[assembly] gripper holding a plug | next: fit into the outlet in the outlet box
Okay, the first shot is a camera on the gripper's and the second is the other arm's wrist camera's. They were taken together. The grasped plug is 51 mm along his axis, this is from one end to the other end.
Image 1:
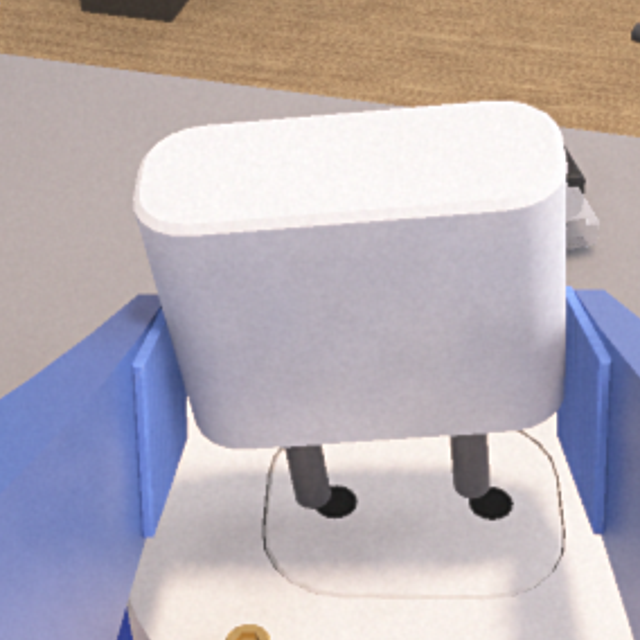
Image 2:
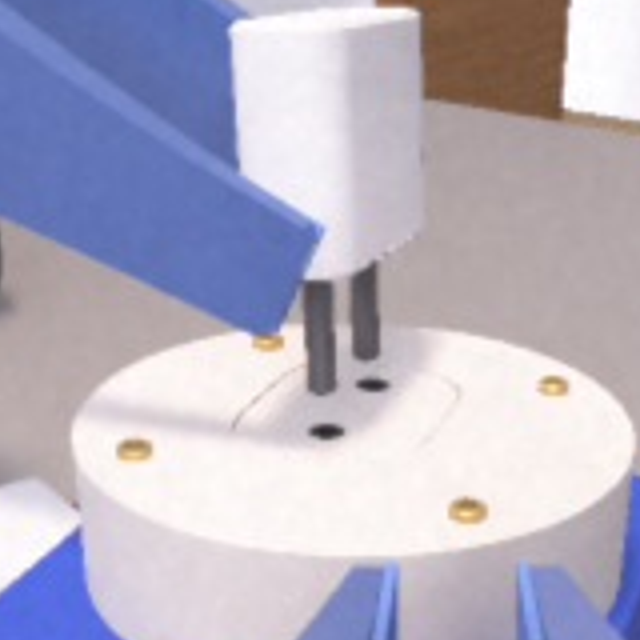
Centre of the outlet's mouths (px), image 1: x=412, y=502
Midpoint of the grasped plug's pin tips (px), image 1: x=392, y=491
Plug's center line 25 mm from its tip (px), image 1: x=372, y=348
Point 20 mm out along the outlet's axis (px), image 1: x=415, y=383
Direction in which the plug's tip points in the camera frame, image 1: [0.11, 0.71, 0.70]
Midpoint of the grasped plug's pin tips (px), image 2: x=345, y=374
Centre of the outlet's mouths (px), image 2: x=350, y=407
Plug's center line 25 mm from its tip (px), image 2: x=338, y=205
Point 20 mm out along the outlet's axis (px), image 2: x=351, y=278
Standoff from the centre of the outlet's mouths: 4.1 mm
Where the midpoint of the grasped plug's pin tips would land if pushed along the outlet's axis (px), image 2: x=345, y=399
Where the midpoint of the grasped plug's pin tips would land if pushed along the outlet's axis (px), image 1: x=392, y=514
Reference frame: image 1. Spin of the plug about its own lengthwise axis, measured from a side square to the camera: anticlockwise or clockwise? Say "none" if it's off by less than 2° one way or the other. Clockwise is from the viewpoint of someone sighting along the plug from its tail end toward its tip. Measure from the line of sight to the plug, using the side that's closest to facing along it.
Clockwise
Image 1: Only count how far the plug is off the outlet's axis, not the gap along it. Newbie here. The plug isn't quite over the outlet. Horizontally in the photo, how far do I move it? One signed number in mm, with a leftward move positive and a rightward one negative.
-2.5 mm
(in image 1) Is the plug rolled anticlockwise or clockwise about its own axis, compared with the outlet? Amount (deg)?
1.2° anticlockwise
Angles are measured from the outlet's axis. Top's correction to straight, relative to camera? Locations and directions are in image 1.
4.6° away from the camera.
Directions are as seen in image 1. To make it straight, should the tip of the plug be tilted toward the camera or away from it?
The tip should be tilted 4.6° toward the camera.
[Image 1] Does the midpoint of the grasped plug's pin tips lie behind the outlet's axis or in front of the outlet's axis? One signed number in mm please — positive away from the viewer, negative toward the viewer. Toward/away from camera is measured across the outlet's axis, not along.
-1.9
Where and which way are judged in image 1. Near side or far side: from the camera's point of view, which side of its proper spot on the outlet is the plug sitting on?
Near side
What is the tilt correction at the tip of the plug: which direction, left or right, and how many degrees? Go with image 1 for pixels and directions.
Left, 5.0°
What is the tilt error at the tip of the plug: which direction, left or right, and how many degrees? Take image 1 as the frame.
Right, 5.0°
